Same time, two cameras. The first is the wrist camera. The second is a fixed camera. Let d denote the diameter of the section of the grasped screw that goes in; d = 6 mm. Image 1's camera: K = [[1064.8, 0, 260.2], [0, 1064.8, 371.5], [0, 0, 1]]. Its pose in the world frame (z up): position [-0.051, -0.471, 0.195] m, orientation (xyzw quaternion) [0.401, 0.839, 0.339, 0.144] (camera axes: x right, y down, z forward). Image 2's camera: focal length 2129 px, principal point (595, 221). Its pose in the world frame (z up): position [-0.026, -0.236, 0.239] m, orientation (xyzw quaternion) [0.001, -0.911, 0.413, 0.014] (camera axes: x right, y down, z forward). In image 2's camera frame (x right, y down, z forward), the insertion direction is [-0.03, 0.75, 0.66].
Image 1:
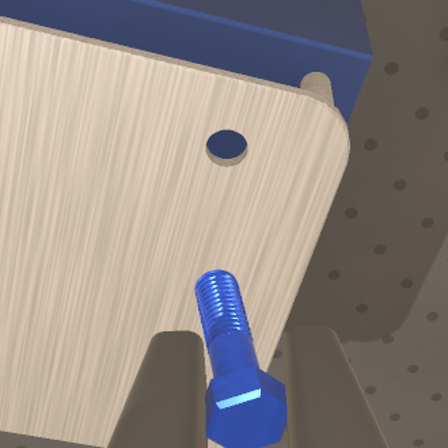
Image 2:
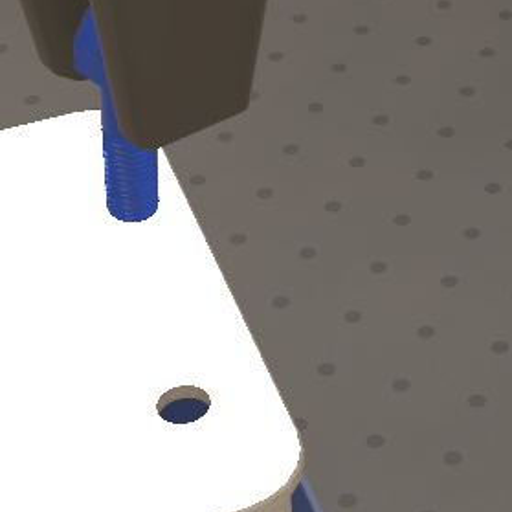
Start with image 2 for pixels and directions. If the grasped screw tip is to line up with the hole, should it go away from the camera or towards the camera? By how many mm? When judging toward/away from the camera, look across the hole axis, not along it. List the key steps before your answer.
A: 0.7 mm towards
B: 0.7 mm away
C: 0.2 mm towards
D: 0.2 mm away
Image 2: tip at (132, 204), hole at (183, 404)
Image 1: tip at (216, 286), hole at (226, 148)
Let g be the gap along the axis, d the offset away from image 2's camera, and s the offset to the right in image 2
s ≈ -2.3 mm
In image 2 it looks 22.8 mm out along the axis: 0.7 g + 0.71 d = 22.8
In image 1 it looks -1.6 mm across the axis (right is positive): -0.91 d + 0.42 s = -1.6
Solving: g = 31.9 mm, d = 0.7 mm
Final answer: A
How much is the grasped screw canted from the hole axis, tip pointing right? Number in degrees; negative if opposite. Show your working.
Tip at (132, 204)
10 mm back along its center line: (130, 141)
If it were straight, that would be at (121, 134)
The difference has a component of 7.0 px right
At about 9.45 px/mm, that's 7.0 / 9.45 = 0.7 mm
Its rear end leans asin(0.7 / 10) = 4° that way, so its tip points left
Final answer: -4
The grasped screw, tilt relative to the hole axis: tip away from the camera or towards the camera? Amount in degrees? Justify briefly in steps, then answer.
Tip at (132, 204)
10 mm back along its center line: (130, 141)
If it were straight, that would be at (121, 134)
The difference has a component of 7.2 px towards the camera
At about 5.75 px/mm, that's 7.2 / 5.75 = 1.3 mm
Its rear end leans asin(1.3 / 10) = 7° that way, so its tip points away from the camera
Final answer: away, 7°
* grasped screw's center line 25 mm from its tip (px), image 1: (246, 415)
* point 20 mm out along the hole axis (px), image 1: (227, 223)
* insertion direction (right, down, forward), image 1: [-0.03, -0.68, 0.73]
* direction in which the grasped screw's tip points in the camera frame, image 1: [-0.17, -0.67, 0.73]
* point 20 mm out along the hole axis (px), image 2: (165, 283)
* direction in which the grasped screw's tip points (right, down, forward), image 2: [-0.13, 0.67, 0.73]
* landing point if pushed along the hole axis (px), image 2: (163, 403)
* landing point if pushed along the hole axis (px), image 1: (216, 158)
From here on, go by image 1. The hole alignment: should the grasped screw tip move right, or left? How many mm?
right, 1.6 mm
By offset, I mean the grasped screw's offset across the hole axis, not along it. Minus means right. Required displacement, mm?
-1.6 mm
